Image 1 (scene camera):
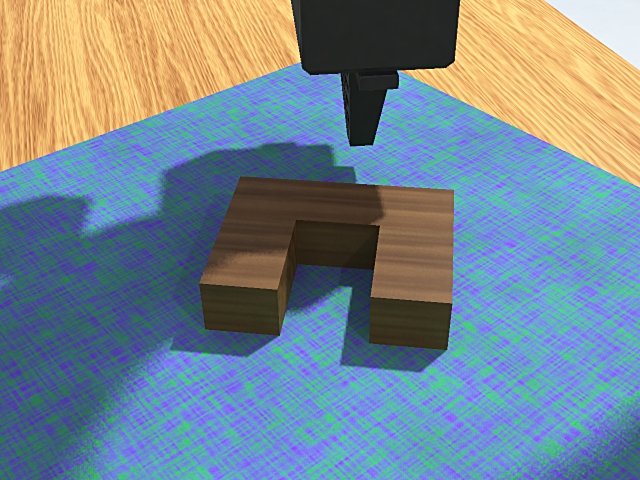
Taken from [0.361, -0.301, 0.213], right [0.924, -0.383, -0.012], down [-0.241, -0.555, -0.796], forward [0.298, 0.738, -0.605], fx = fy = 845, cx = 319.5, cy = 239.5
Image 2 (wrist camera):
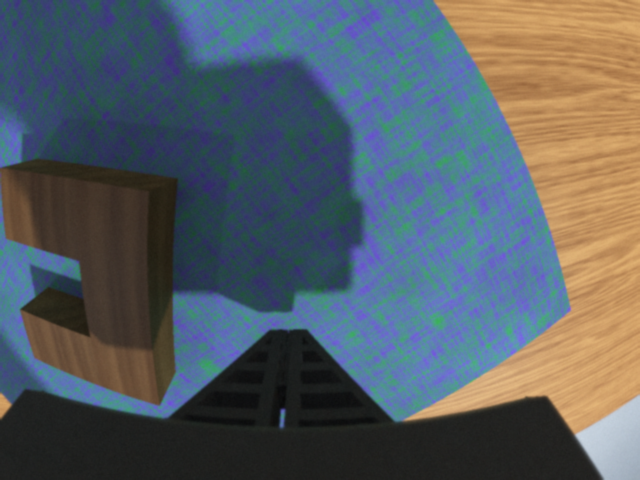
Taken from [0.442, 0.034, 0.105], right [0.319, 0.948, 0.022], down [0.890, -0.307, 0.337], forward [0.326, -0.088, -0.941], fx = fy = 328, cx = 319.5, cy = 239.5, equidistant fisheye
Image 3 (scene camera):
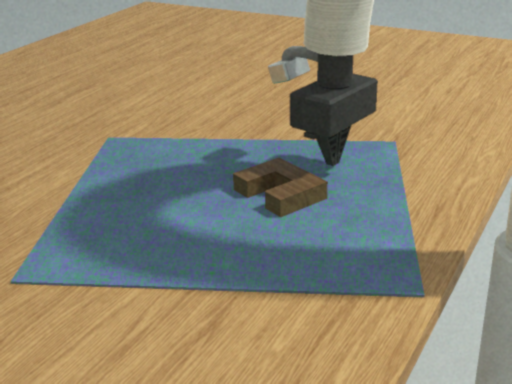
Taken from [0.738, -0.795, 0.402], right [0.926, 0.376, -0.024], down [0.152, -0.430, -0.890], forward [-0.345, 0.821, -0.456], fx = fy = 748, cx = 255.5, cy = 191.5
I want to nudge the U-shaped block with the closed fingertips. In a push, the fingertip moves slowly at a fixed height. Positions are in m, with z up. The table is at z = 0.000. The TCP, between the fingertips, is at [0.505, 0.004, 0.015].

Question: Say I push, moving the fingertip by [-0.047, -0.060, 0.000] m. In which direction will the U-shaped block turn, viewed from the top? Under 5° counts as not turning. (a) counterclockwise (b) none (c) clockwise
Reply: a
